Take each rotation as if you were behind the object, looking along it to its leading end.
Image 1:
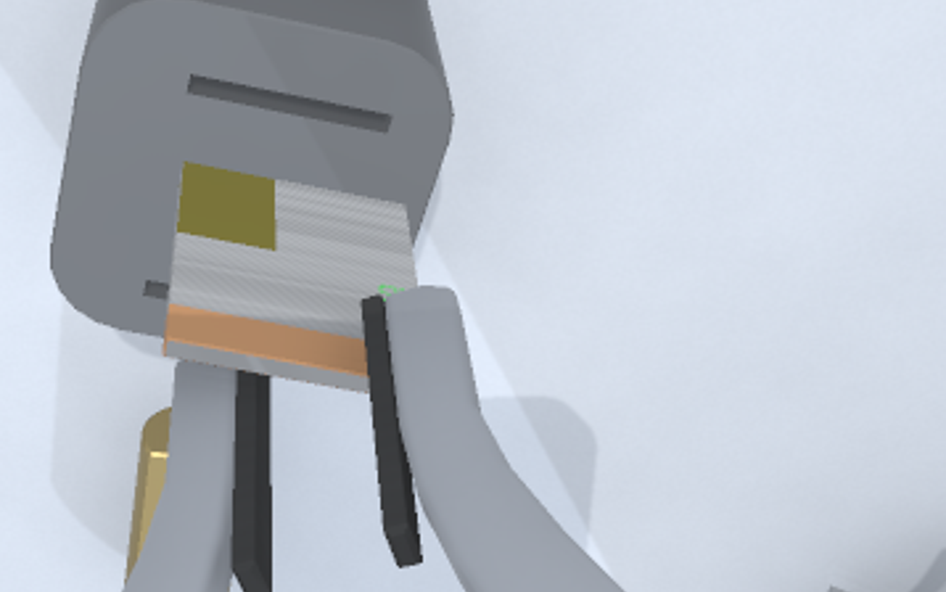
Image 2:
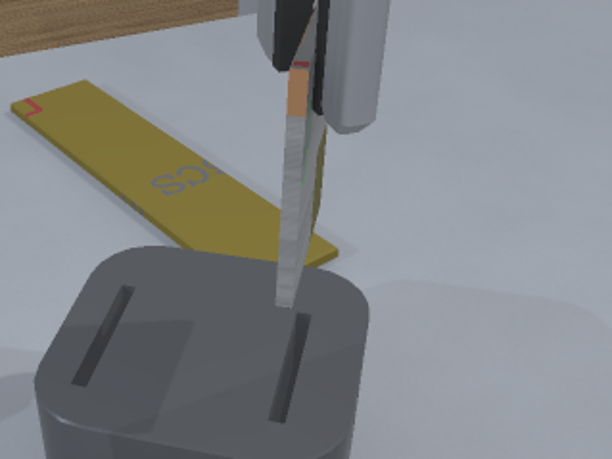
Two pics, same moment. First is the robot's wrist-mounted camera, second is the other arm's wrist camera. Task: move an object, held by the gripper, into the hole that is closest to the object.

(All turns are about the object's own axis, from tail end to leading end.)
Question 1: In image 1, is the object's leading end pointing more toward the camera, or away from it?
Away

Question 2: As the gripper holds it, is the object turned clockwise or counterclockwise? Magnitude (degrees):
Clockwise, 31.9°

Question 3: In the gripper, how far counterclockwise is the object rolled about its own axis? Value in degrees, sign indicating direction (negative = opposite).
-31.9
